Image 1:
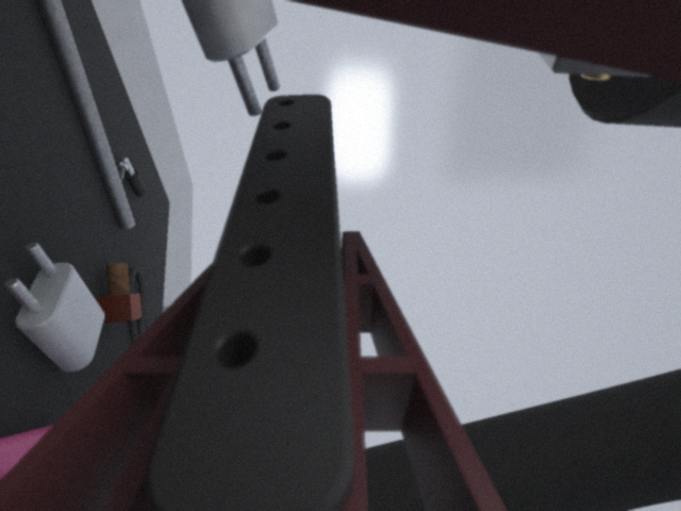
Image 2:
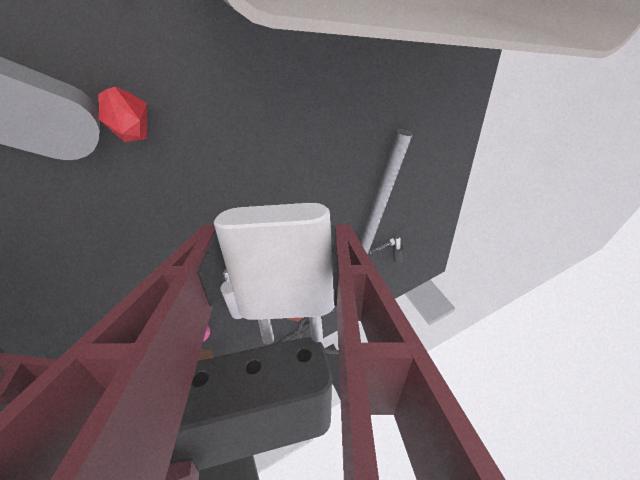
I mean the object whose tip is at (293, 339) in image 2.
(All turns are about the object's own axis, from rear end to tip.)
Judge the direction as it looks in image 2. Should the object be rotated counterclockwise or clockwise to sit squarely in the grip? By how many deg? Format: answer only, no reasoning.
0°
